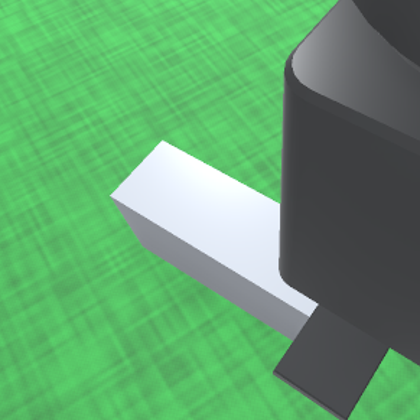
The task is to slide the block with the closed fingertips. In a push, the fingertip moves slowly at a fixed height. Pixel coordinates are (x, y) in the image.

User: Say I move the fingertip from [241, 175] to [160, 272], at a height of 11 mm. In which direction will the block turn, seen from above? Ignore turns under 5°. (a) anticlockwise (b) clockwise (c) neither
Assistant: a
